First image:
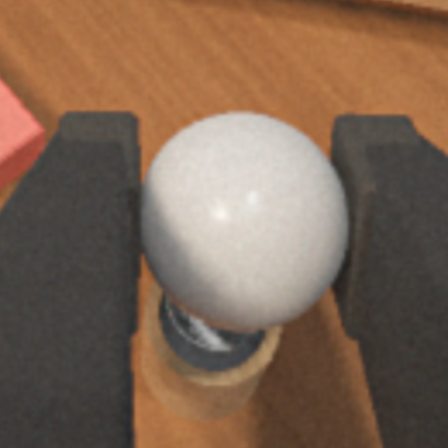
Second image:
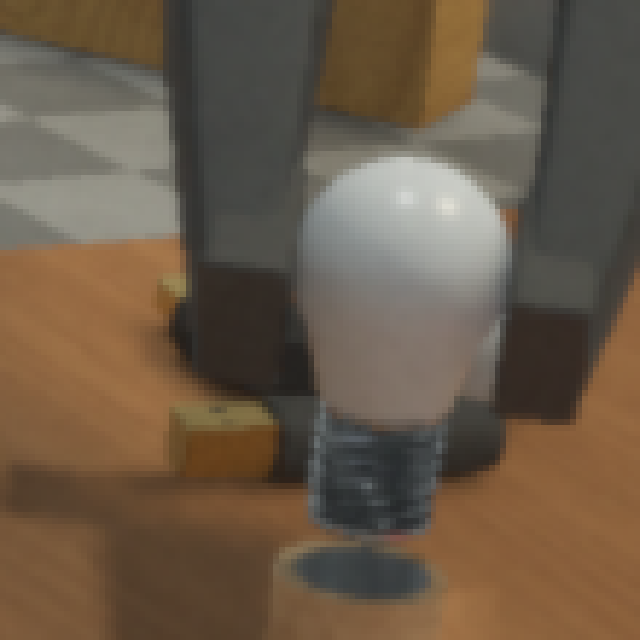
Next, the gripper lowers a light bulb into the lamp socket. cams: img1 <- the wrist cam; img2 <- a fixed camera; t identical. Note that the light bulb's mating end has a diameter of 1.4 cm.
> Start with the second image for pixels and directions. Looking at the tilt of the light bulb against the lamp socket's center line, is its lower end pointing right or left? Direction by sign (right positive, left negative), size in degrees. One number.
0
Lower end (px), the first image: [217, 300]
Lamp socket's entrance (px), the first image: [213, 314]
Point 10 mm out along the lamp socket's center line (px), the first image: [219, 291]
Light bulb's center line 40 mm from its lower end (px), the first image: [253, 179]
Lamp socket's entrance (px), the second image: [361, 572]
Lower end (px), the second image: [368, 522]
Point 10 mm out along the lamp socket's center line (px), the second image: [373, 486]
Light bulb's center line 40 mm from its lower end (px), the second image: [415, 168]
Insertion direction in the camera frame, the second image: [-0.15, 0.96, 0.22]
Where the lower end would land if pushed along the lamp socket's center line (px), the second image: [361, 572]
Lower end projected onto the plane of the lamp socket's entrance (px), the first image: [213, 313]
